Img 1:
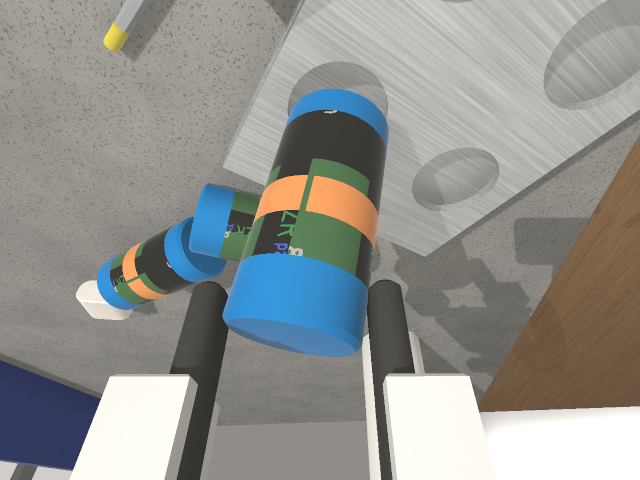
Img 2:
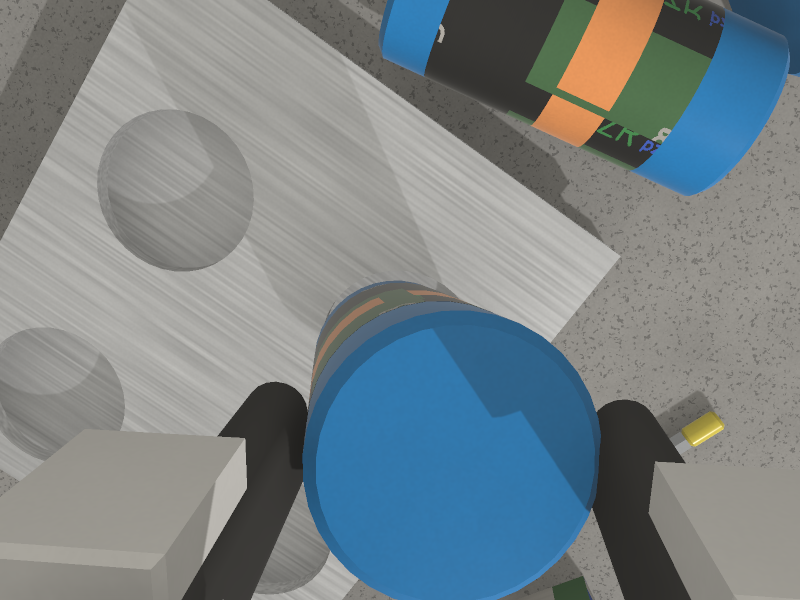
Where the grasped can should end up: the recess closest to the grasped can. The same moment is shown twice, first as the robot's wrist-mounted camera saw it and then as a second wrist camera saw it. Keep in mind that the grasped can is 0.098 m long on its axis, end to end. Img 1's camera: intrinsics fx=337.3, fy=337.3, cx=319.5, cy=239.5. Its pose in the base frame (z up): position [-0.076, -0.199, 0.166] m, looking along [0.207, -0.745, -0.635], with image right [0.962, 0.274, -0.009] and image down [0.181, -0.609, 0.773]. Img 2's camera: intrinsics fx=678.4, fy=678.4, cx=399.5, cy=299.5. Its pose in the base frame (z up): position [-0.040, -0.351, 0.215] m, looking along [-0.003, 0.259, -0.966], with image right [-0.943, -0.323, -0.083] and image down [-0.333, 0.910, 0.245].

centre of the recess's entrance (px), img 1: (337, 113)
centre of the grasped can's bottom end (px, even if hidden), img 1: (338, 130)
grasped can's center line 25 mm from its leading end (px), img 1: (328, 171)
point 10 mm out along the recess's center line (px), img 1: (338, 124)
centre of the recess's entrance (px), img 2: (398, 347)
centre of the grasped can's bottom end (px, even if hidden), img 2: (394, 359)
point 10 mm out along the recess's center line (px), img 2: (395, 357)
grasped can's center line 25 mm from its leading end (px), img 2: (404, 375)
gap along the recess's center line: 13.5 mm
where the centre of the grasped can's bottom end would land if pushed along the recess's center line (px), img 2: (398, 345)
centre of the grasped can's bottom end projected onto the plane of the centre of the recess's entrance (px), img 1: (337, 114)
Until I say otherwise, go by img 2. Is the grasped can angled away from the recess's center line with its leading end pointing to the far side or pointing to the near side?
far side
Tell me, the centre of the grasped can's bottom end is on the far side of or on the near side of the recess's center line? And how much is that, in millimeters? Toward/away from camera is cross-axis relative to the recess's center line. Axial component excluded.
0.6 mm to the near side
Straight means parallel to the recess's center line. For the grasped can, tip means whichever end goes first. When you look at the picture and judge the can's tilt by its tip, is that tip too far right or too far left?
The tip is too far left.
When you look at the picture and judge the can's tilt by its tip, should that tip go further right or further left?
The tip should go further right.
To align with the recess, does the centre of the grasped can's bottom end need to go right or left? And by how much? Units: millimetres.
0.1 mm right
